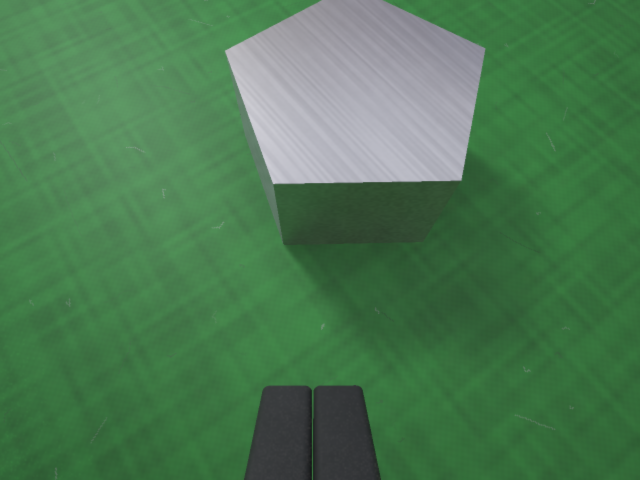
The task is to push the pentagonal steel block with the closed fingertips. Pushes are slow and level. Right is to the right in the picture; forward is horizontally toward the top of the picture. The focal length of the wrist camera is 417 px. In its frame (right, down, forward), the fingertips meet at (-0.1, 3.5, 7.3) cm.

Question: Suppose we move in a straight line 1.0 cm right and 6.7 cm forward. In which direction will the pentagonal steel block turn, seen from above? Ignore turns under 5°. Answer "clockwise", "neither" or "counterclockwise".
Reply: neither

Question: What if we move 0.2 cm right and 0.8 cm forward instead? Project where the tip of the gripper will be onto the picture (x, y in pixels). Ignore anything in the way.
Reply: (322, 392)
